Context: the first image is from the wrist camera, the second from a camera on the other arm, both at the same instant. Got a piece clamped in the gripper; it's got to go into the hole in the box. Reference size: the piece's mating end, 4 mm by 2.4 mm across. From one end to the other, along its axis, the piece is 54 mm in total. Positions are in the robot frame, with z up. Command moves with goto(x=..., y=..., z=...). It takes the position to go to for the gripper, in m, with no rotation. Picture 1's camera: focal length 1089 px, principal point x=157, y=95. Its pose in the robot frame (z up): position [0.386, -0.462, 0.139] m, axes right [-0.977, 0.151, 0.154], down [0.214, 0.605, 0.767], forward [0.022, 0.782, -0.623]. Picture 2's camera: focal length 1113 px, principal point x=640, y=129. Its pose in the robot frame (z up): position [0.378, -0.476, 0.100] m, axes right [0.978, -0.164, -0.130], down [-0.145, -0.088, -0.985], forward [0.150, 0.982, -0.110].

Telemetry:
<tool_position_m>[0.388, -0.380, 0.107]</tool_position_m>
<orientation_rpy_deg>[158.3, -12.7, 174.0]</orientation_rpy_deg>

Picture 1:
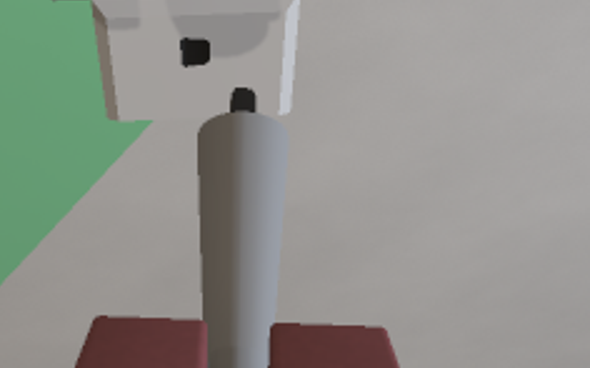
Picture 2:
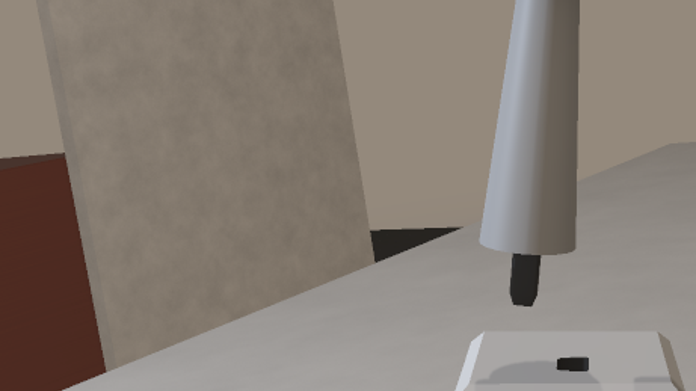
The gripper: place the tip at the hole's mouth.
goto(x=0.392, y=-0.381, z=0.101)
